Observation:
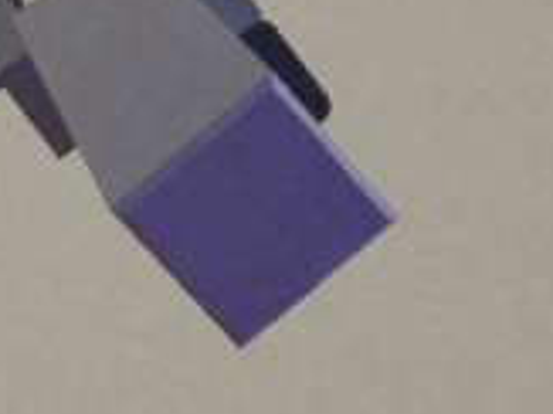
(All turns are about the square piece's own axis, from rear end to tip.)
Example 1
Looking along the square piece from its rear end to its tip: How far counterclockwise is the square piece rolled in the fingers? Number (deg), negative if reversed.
-6
